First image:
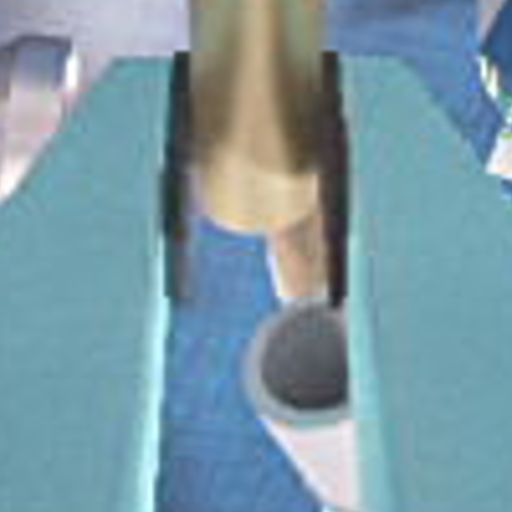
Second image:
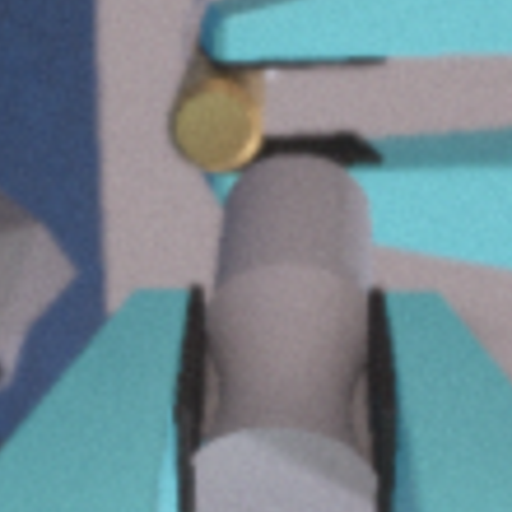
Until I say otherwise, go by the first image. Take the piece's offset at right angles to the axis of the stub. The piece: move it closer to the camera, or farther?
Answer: Farther
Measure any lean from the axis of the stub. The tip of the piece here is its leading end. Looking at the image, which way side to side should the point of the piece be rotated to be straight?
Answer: Right
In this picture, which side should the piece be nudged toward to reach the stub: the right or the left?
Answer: It should be nudged toward the left.
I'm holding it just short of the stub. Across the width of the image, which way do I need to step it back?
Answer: To the left.
